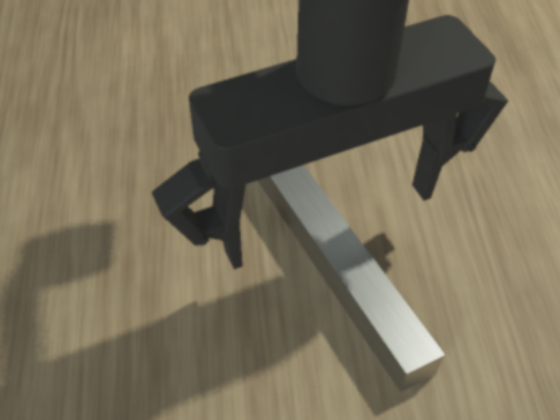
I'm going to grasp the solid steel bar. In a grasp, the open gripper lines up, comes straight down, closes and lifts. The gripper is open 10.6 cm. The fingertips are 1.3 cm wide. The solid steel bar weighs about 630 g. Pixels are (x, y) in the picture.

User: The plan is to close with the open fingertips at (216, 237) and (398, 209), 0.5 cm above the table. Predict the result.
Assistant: It swings in the fingers, since they grip too far from its center of mass.
